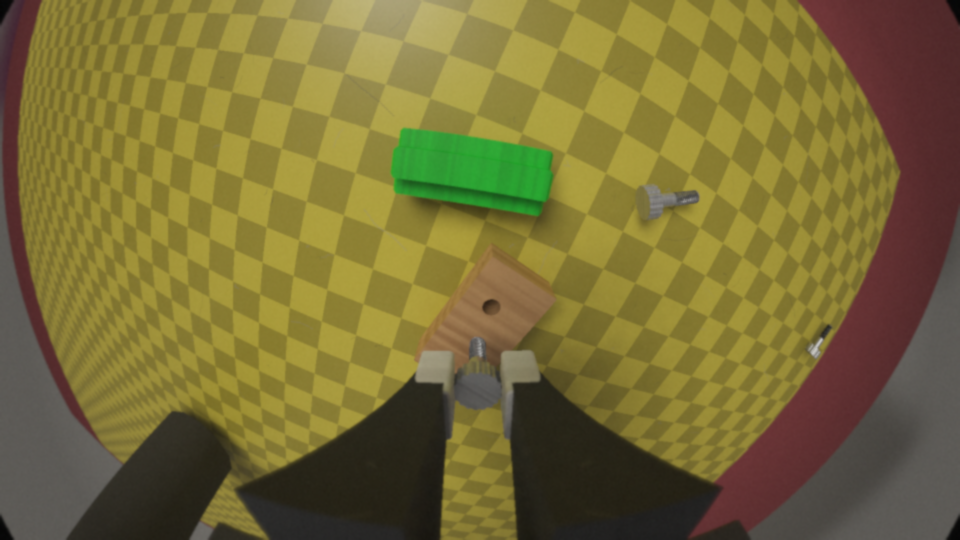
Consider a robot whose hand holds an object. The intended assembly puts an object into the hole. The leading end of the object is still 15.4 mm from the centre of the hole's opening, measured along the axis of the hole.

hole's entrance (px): [491, 307]
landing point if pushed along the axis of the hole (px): [477, 321]
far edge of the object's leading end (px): [477, 350]
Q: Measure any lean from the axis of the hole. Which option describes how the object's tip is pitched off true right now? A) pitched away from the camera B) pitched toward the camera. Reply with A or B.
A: A
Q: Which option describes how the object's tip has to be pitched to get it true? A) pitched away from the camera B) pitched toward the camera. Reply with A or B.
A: B
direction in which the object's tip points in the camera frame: [-0.01, -0.31, 0.95]
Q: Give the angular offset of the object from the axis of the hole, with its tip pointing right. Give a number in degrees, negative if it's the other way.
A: -0.5
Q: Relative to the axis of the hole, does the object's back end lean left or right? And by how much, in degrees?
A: 0.5 deg right
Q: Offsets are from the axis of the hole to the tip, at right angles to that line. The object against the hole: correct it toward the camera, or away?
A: toward the camera
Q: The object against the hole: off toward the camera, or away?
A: away
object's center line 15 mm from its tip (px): [477, 367]
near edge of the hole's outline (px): [491, 299]
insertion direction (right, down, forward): [0.00, -0.38, 0.93]
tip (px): [477, 343]
